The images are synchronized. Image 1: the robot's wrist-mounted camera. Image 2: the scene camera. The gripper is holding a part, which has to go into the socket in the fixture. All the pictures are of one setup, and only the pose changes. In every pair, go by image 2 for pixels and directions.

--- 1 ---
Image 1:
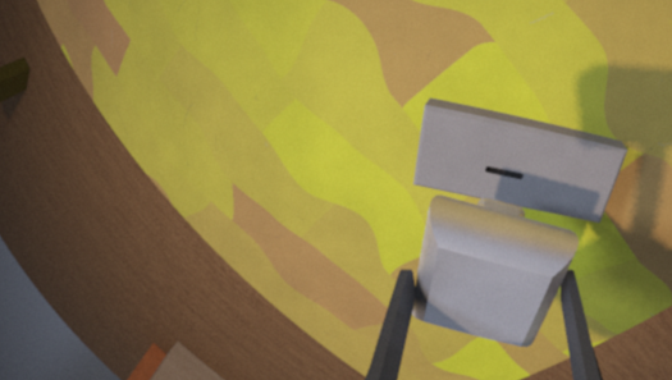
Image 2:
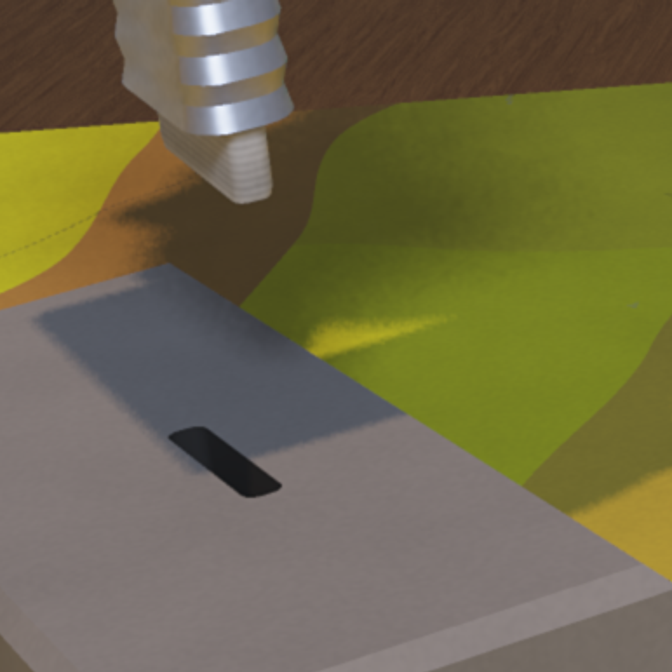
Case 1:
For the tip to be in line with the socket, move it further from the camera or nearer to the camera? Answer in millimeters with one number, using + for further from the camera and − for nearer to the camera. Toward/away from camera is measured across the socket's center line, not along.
-2
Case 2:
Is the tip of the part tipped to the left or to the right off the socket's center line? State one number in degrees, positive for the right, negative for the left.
-1
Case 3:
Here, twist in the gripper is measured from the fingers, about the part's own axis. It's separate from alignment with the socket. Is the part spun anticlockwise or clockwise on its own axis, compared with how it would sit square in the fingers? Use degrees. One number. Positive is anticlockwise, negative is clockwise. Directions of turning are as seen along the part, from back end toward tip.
-14
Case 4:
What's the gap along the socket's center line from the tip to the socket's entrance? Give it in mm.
26 mm

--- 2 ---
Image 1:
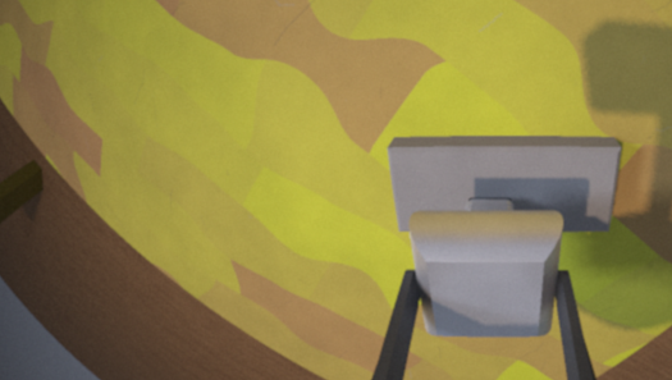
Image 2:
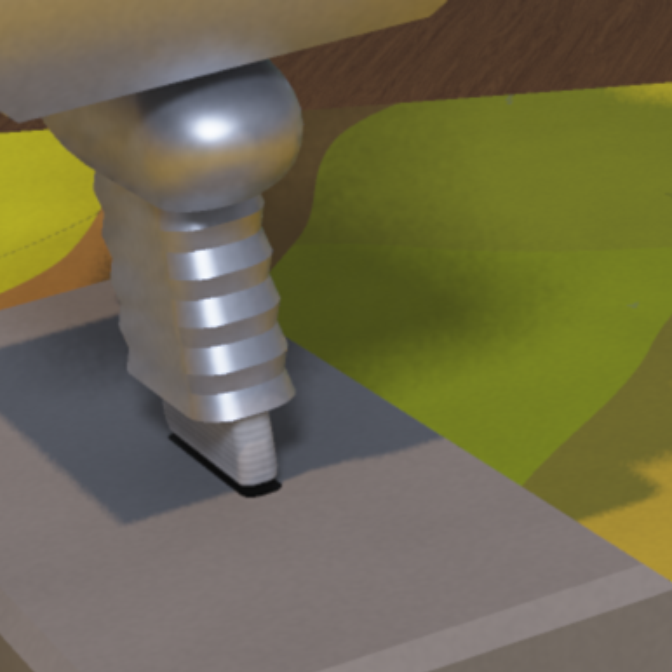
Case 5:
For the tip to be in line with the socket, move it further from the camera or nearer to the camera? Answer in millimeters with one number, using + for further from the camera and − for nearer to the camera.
0
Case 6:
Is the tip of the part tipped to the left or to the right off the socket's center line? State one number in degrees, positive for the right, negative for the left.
0
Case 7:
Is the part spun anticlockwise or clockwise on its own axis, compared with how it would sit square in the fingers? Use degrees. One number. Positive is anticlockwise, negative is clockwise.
0
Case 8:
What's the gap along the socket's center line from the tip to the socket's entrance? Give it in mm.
1 mm

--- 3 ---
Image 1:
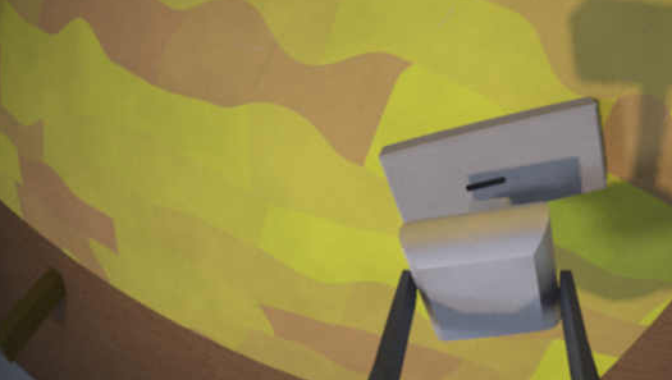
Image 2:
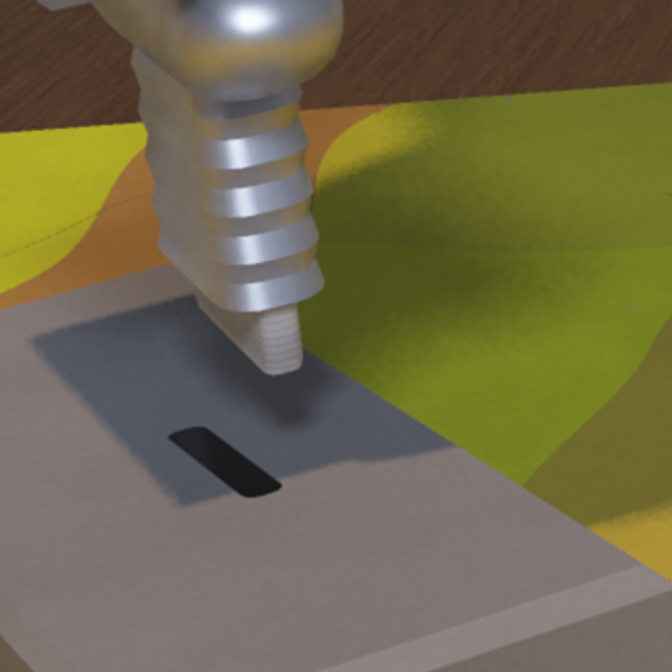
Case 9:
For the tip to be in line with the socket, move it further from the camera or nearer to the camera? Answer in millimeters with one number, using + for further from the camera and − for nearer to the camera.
-1
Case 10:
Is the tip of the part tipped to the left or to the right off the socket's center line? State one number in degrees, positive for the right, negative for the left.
-2
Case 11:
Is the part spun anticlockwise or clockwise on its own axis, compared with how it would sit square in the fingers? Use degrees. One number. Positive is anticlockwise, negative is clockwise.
10
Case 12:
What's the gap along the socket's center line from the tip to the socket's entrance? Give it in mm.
11 mm

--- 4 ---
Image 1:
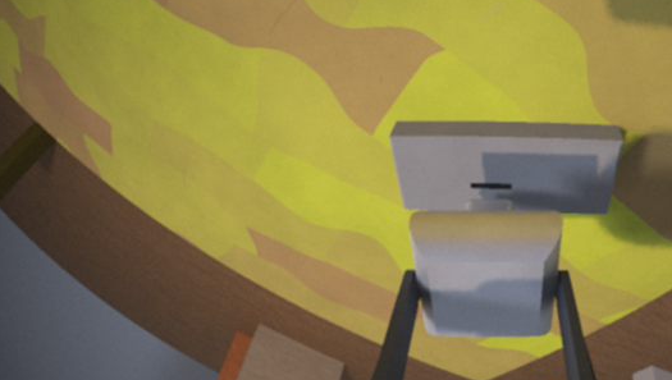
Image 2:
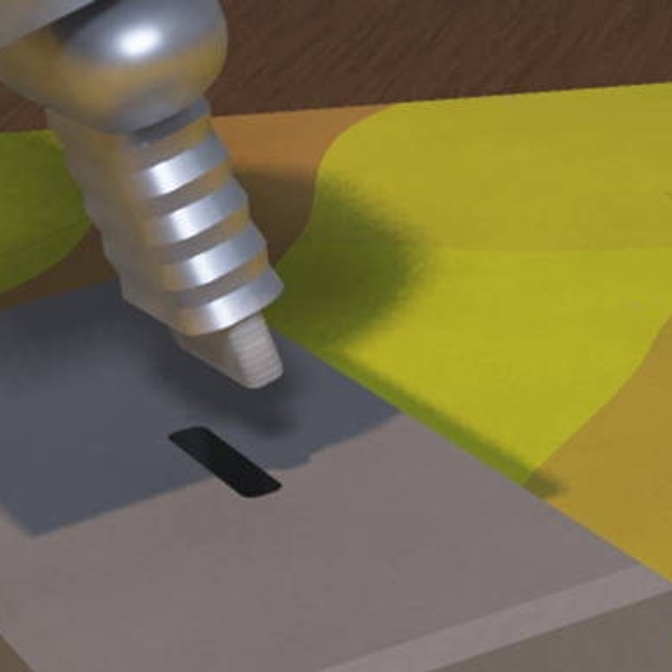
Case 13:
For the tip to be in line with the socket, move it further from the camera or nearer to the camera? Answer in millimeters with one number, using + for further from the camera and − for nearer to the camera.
-1
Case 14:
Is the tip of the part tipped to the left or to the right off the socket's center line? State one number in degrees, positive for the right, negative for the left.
12
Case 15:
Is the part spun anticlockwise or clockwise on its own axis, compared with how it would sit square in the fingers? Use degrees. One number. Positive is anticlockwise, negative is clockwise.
0
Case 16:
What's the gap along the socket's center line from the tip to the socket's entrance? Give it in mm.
9 mm

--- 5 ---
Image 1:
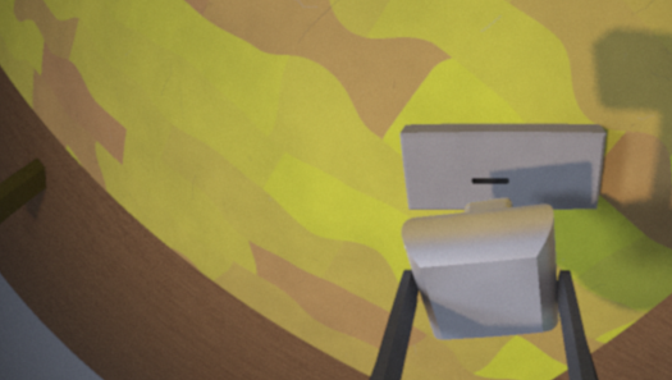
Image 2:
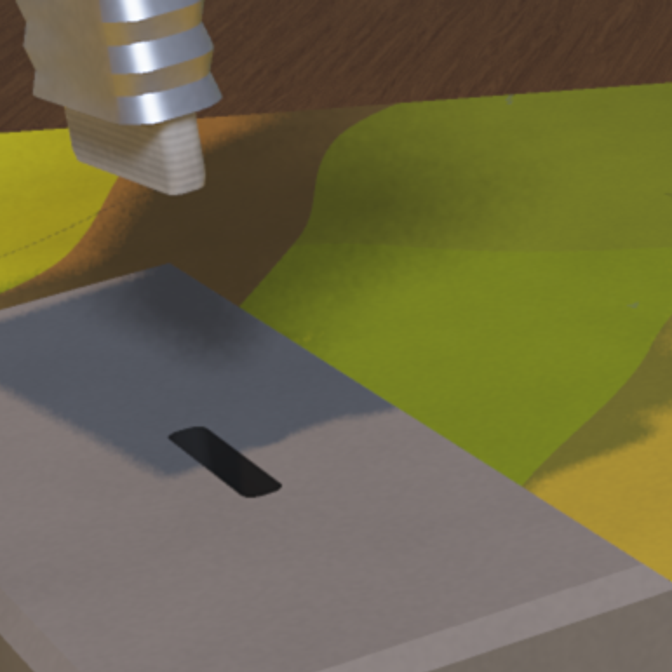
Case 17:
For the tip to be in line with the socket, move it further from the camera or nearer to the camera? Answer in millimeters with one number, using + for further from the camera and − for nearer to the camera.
1
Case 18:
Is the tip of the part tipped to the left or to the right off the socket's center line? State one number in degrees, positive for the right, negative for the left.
0
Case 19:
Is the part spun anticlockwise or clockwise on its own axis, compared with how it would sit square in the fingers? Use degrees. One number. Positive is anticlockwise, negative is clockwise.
7
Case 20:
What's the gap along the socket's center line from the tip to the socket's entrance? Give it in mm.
27 mm
